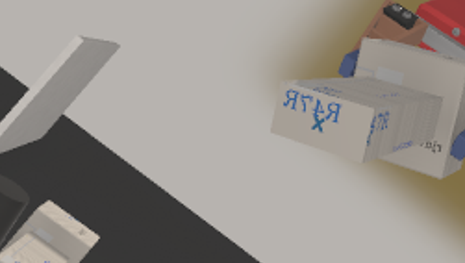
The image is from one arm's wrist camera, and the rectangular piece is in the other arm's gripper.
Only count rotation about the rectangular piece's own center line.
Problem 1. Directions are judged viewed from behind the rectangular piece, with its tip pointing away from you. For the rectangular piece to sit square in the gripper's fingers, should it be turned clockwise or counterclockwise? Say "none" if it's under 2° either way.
Counterclockwise

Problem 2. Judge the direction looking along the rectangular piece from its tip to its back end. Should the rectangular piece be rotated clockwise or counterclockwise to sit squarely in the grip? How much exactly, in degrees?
Clockwise, 19°
